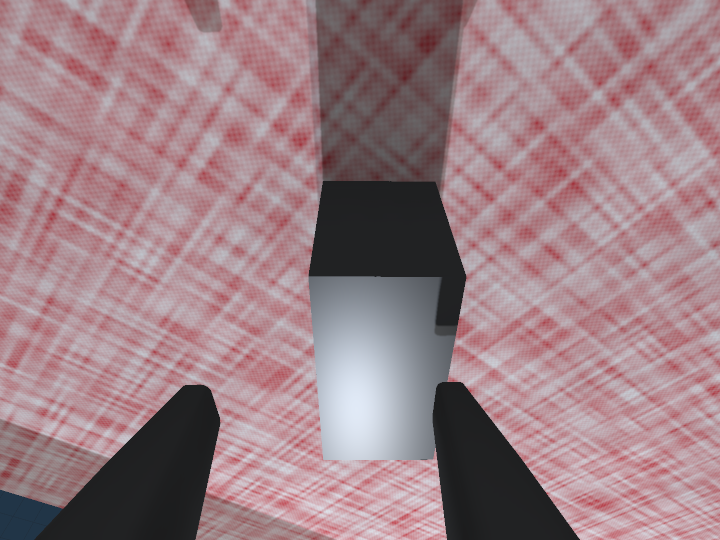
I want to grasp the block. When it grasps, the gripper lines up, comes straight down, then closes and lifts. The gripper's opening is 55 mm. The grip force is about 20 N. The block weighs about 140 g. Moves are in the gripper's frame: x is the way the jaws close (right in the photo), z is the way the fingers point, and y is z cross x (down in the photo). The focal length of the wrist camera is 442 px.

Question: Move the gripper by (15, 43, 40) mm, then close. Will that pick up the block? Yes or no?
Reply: Yes

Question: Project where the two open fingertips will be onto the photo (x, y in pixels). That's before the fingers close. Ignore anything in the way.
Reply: (306, 387) and (450, 385)

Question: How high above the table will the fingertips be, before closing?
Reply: 27 mm
